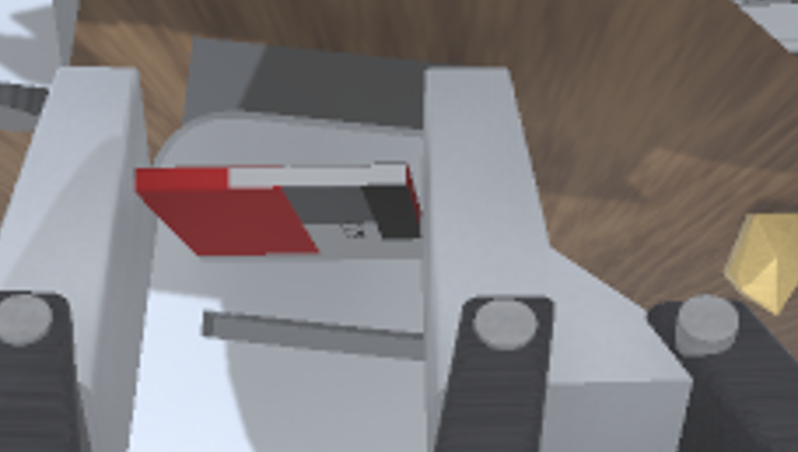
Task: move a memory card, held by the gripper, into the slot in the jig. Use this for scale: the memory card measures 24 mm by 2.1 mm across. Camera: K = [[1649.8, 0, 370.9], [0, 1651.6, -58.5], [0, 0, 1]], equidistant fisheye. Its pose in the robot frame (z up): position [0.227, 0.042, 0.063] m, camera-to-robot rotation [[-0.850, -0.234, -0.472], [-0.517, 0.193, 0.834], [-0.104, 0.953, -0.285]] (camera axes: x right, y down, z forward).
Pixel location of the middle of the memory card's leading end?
(314, 251)
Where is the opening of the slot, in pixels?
(319, 336)
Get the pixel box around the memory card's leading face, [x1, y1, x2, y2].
[202, 239, 429, 261]
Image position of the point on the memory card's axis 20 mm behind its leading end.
(288, 208)
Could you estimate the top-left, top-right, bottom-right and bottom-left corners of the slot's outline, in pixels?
(203, 309), (438, 335), (435, 362), (200, 336)
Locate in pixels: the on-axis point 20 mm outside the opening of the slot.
(313, 325)
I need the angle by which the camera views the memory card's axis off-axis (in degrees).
14
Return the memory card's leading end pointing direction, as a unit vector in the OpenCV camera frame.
[0.09, 0.38, 0.92]
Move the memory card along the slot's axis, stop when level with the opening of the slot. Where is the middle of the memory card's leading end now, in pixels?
(315, 252)
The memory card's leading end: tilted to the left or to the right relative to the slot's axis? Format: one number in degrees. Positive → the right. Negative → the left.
6
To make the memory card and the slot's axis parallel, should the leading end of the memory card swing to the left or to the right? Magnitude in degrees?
6° left
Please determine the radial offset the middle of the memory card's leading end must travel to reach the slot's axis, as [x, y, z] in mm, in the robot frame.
[-1.2, -0.7, 8.8]
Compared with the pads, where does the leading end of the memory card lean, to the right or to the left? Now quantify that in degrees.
5° right
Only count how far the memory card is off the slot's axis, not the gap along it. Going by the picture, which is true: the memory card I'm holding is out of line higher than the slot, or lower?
higher
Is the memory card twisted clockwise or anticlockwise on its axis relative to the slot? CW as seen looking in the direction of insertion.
Anticlockwise
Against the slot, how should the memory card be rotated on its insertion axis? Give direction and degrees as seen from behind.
Clockwise 6°
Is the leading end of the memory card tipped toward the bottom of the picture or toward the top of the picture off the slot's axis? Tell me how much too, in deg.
6° down
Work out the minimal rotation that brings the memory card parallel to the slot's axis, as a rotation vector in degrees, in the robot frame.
[-4, -3, -6]
